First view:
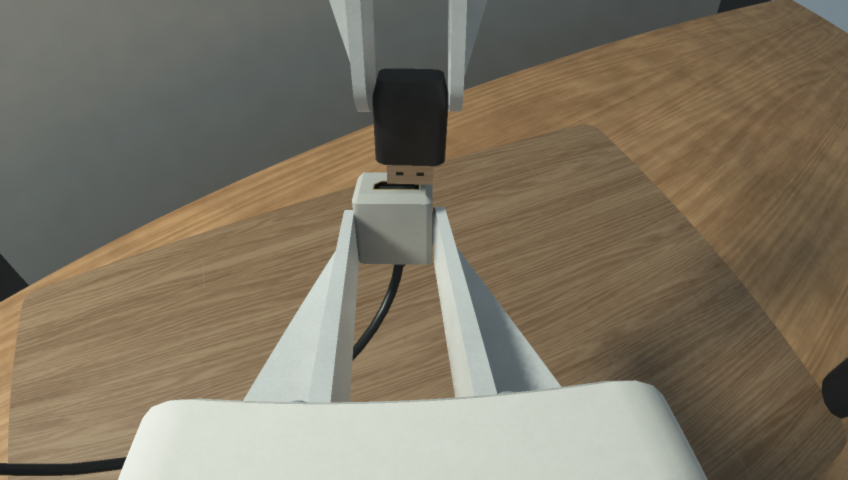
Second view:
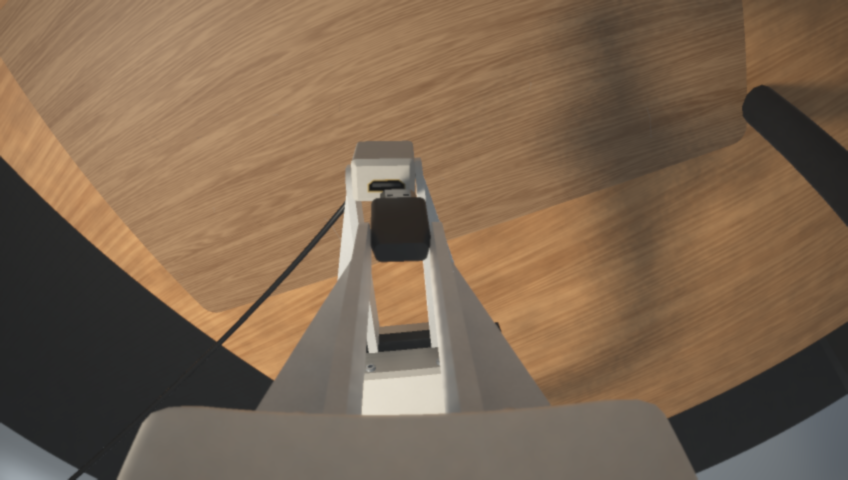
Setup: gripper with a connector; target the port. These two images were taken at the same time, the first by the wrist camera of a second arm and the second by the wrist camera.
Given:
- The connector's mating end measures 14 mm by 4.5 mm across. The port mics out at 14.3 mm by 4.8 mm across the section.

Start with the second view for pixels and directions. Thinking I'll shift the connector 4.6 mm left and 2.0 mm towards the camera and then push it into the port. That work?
Not yet. Tilt the connector's tail end 2° left and 9° towards the camera, pivoting on its tip. Then make that move, and guide it straight in.

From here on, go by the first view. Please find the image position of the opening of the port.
(396, 185)

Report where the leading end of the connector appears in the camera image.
(410, 180)

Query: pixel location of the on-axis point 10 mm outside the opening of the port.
(395, 157)

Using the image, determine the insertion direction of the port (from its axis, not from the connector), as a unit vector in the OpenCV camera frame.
[0.01, 0.81, 0.59]

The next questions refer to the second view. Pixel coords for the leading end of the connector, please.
(397, 194)

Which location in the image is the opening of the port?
(386, 185)

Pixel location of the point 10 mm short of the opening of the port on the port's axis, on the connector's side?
(385, 195)

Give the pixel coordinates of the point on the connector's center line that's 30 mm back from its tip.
(400, 241)

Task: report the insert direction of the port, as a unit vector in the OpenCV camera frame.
[-0.04, -0.45, 0.89]

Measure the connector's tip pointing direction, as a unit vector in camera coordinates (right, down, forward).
[-0.07, -0.59, 0.81]

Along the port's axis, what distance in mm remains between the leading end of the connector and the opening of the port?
3.3 mm

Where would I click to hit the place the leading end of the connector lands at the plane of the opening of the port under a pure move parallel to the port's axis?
(397, 190)

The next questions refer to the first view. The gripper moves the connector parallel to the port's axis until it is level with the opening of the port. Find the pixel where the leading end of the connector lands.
(410, 189)
